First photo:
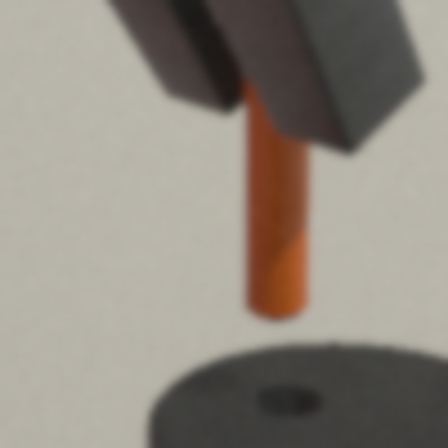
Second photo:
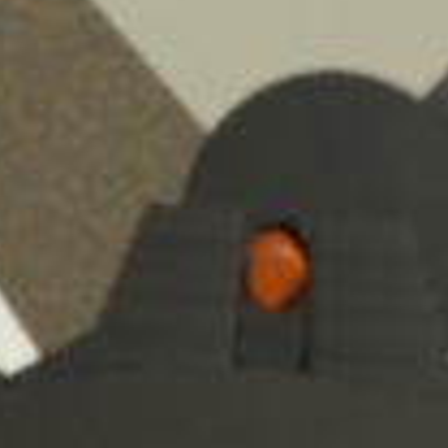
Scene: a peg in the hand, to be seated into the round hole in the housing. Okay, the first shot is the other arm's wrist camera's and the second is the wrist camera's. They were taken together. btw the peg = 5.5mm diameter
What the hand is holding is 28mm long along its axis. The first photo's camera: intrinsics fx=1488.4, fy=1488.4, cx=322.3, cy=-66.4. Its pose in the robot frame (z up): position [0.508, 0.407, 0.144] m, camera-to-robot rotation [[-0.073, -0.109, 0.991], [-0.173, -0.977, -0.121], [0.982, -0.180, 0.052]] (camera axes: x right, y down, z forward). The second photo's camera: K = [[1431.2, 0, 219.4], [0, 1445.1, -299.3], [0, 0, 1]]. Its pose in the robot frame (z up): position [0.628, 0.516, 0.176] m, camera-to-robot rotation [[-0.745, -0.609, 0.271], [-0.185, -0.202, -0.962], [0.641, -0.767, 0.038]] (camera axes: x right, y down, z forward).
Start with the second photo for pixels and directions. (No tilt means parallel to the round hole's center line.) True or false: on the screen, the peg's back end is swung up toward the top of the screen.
False
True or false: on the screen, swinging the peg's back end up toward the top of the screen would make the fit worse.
False
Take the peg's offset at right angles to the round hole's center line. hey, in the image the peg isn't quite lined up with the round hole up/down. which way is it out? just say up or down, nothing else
down
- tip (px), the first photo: [275, 311]
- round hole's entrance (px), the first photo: [287, 400]
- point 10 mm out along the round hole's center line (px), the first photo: [293, 286]
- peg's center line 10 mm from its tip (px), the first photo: [277, 197]
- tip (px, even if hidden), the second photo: [272, 261]
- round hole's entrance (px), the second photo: [280, 251]
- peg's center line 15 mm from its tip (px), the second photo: [273, 270]
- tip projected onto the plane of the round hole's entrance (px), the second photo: [272, 261]
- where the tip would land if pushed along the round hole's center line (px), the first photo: [271, 400]
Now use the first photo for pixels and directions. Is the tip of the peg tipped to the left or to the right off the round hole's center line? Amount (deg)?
2 degrees right
